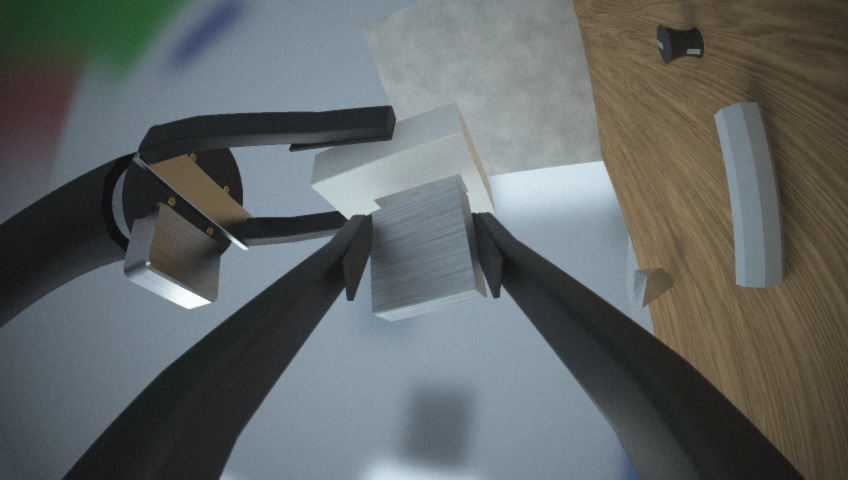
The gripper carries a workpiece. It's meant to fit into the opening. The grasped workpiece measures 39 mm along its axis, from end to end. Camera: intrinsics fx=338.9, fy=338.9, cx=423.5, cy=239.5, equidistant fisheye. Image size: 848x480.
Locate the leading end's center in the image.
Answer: (417, 203)
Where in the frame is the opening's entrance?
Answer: (420, 195)
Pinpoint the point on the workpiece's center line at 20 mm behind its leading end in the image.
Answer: (423, 253)
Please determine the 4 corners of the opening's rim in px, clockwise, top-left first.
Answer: (373, 199), (459, 173), (468, 192), (387, 215)
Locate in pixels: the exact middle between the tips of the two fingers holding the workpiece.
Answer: (422, 228)
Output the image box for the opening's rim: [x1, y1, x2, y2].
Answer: [373, 173, 468, 215]
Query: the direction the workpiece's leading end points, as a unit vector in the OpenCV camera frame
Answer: [-0.10, -0.87, 0.48]
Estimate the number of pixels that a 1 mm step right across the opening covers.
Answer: 2.6
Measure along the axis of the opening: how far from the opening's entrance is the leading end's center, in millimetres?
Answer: 8 mm
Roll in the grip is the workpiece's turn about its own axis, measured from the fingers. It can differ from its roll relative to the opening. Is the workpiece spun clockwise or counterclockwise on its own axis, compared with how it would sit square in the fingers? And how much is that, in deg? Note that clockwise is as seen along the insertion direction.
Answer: 27 deg counterclockwise
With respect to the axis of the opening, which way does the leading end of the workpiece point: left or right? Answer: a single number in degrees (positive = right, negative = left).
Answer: -2
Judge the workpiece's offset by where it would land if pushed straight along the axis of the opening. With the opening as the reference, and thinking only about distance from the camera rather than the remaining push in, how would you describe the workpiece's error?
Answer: Closer to the camera than the target
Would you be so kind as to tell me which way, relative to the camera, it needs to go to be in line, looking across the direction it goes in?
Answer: Away from the camera
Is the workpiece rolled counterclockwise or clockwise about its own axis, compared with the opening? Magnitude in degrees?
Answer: 5 deg counterclockwise
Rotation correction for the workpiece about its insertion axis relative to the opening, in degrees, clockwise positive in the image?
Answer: +5
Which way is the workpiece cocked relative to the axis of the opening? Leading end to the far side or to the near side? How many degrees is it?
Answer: 1 deg to the near side
